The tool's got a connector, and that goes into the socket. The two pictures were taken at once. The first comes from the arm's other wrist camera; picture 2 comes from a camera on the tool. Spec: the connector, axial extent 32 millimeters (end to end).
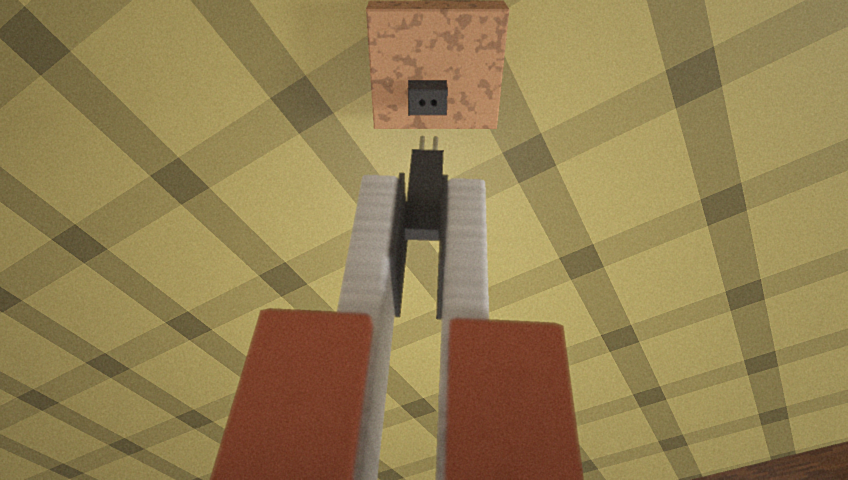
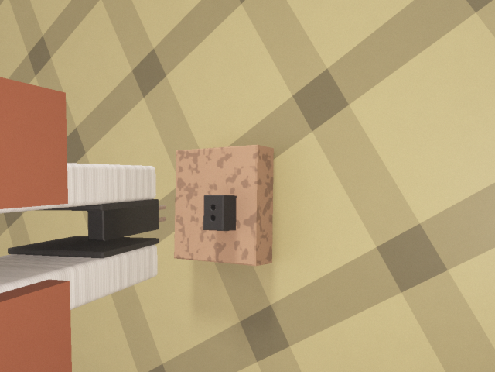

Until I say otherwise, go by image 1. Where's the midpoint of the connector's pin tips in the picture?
(429, 137)

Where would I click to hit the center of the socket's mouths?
(427, 103)

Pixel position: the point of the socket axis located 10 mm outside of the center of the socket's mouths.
(428, 116)

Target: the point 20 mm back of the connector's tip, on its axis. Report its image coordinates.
(424, 193)

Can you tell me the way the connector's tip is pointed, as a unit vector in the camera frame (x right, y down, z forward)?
[0.06, -0.79, 0.61]

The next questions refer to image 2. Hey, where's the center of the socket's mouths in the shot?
(212, 212)

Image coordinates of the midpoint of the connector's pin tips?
(164, 213)

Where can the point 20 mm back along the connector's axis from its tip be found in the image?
(125, 218)

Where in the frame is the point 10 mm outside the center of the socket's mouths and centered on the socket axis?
(193, 212)

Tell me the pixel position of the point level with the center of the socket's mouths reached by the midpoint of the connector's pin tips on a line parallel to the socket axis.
(212, 212)

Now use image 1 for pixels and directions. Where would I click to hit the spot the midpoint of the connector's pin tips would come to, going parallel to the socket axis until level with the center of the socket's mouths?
(427, 102)

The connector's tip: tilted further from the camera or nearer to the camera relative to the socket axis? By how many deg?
nearer, 14 degrees

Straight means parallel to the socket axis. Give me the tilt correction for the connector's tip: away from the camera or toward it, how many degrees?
Away from the camera, 14°

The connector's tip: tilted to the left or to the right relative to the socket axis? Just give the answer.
right

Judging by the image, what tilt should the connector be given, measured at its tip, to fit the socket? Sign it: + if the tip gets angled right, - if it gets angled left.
-5°

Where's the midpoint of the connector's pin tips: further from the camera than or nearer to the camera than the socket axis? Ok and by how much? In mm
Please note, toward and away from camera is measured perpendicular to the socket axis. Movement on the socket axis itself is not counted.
0 mm

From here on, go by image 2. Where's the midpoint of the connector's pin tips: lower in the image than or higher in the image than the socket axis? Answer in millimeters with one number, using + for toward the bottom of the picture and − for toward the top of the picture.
0
